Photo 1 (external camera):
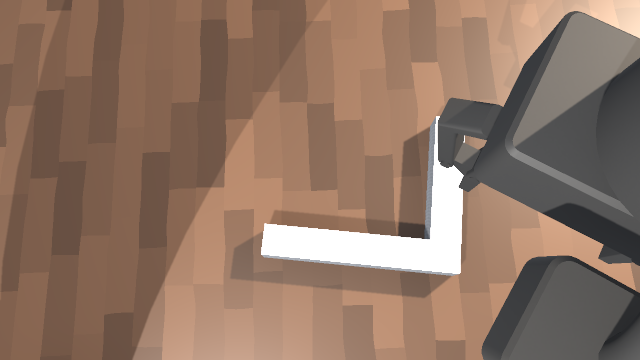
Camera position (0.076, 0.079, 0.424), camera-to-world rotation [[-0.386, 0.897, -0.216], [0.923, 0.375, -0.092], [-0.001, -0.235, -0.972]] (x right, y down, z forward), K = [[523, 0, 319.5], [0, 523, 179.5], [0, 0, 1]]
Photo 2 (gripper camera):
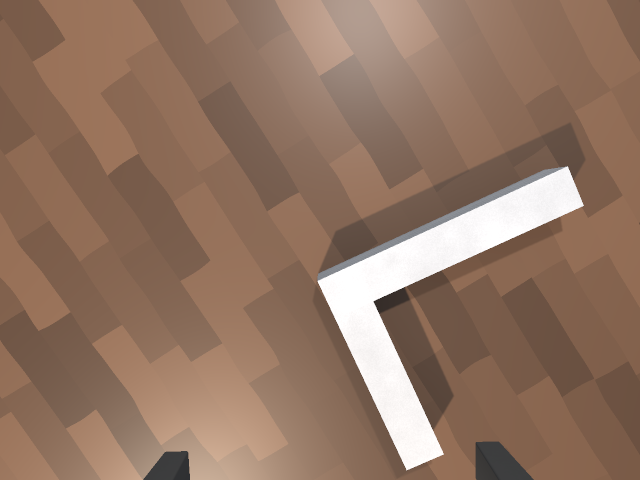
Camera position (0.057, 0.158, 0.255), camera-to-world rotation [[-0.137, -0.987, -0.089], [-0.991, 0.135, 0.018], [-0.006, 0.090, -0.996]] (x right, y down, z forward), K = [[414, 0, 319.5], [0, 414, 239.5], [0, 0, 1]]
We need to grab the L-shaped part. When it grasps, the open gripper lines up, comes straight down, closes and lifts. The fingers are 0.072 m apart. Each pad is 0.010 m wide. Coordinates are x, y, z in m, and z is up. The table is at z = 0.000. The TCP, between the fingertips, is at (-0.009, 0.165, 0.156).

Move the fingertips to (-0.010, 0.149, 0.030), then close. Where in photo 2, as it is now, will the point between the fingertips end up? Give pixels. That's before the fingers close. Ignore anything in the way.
(354, 320)

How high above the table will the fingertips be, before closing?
0.030 m

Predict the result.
The fingers miss it, and close on air.
